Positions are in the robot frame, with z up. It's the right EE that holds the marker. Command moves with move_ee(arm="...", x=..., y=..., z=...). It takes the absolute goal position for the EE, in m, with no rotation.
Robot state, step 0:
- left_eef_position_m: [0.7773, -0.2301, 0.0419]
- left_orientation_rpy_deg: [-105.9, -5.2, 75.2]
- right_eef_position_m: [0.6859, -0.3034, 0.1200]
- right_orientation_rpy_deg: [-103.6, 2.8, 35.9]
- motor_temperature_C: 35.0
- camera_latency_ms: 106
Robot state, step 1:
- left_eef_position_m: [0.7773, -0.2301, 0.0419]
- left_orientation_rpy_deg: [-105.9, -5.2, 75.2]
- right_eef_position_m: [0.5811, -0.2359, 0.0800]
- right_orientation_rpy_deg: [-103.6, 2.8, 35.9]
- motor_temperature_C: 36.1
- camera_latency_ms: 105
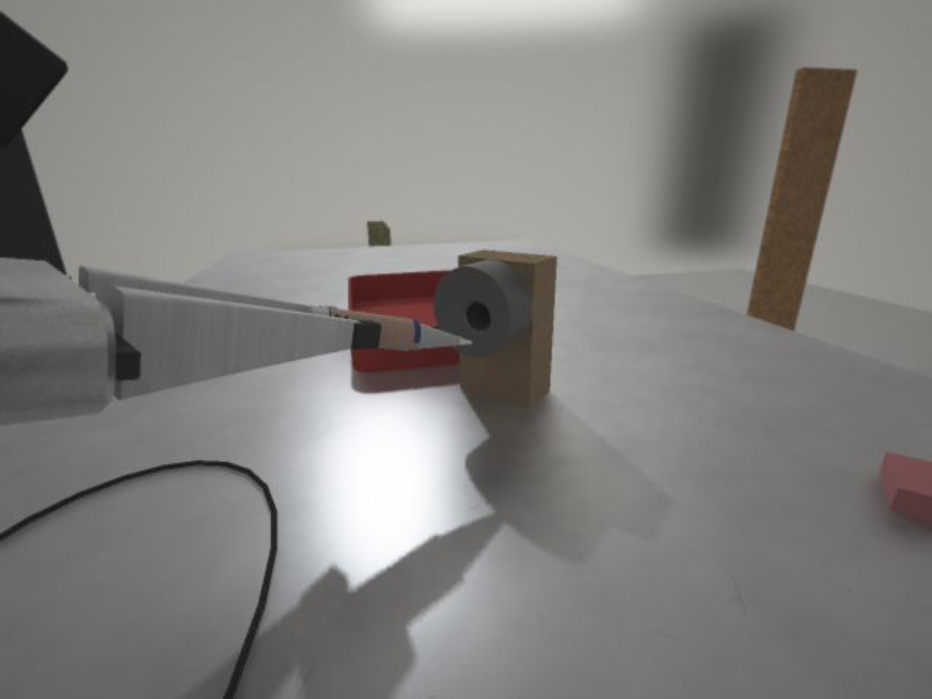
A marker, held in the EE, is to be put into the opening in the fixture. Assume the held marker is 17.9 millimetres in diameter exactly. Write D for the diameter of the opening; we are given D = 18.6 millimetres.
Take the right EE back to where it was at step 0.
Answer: move_ee(arm="right", x=0.6859, y=-0.3034, z=0.1200)
